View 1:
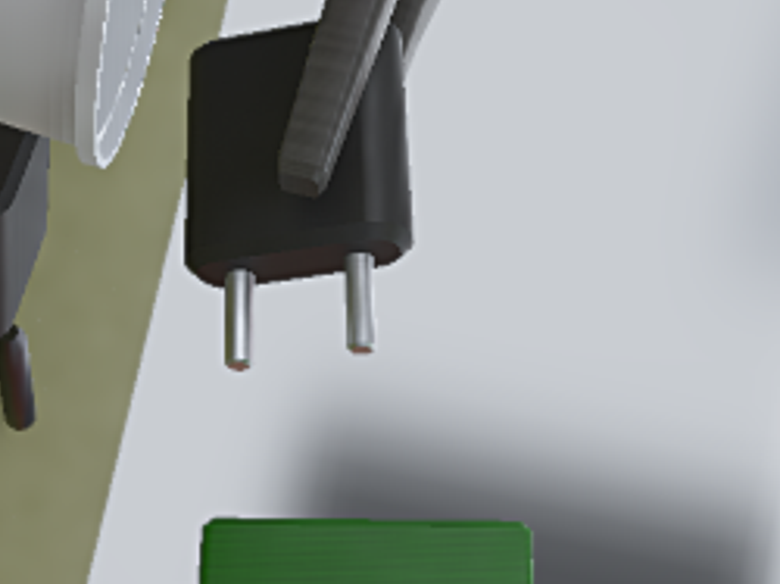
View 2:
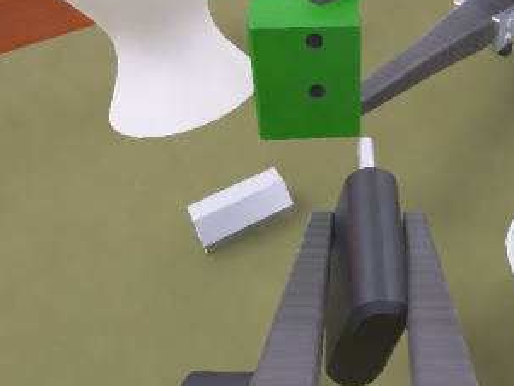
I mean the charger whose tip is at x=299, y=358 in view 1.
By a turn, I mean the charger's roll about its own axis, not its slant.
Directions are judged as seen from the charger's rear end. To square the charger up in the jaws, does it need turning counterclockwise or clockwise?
Counterclockwise

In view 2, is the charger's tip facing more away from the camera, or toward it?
Away
